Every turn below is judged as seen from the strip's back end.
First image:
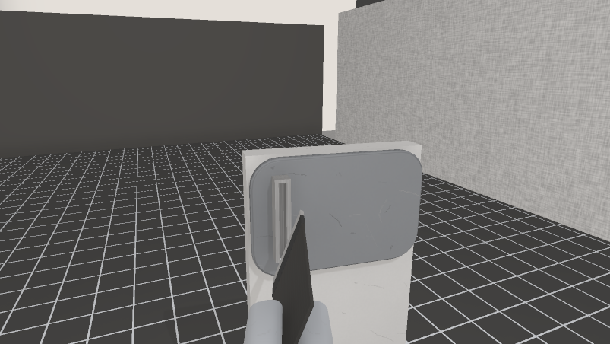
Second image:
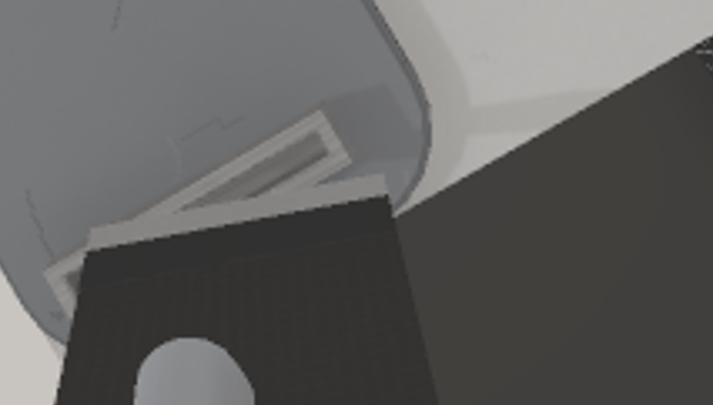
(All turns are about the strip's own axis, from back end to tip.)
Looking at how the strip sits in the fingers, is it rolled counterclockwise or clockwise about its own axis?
clockwise
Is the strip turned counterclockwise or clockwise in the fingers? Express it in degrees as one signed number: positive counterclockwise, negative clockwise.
-20
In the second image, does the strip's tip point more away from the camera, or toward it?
away
